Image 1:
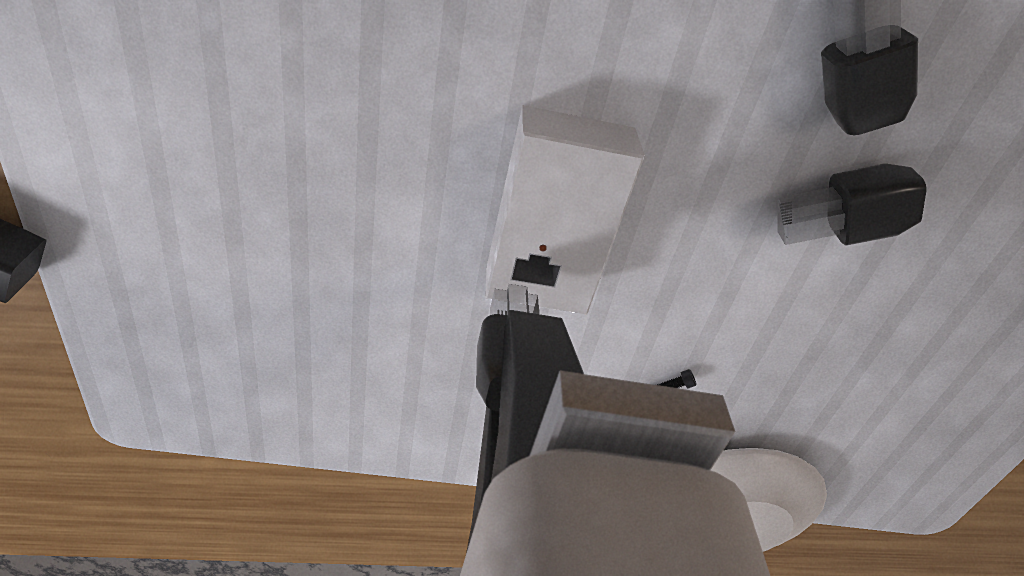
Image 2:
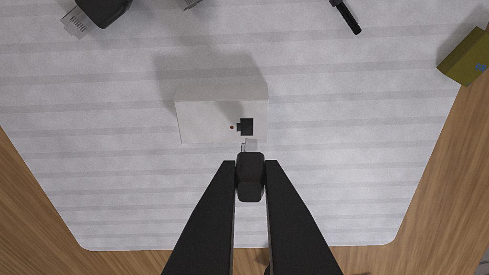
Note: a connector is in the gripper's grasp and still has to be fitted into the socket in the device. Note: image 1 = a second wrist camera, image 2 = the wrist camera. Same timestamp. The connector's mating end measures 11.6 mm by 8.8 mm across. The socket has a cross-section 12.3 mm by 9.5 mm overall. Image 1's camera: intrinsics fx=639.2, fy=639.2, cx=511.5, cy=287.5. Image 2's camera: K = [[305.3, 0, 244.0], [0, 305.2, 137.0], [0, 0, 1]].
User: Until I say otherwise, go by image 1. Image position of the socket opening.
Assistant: (535,272)
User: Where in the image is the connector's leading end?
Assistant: (513,300)
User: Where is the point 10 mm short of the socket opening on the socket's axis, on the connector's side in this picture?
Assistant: (536,295)
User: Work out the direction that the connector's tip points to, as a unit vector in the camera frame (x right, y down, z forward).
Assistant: [-0.03, -0.59, 0.81]
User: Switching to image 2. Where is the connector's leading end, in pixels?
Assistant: (251,146)
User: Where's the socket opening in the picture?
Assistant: (246,127)
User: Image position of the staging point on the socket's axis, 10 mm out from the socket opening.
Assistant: (246,137)
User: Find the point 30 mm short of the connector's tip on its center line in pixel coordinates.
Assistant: (249,185)
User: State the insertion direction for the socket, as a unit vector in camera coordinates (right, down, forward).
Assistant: [0.01, -0.61, 0.79]
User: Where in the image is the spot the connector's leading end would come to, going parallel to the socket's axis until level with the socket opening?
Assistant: (251,134)
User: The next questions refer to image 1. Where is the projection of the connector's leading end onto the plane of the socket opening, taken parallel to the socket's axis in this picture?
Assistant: (513,276)
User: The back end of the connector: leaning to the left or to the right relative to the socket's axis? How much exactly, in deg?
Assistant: right, 2 degrees
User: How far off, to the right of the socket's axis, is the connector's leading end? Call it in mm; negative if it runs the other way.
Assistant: -6.1
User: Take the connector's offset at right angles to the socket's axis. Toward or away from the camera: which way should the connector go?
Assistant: Toward the camera
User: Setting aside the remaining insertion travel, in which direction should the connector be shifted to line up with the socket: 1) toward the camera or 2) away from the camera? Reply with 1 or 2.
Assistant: 1
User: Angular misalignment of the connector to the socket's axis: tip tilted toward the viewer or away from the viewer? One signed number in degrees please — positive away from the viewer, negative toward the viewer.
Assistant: 2
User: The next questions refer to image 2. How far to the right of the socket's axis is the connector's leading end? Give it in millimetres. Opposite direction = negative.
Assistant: 2.5
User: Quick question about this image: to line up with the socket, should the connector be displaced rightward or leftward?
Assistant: It should be displaced leftward.
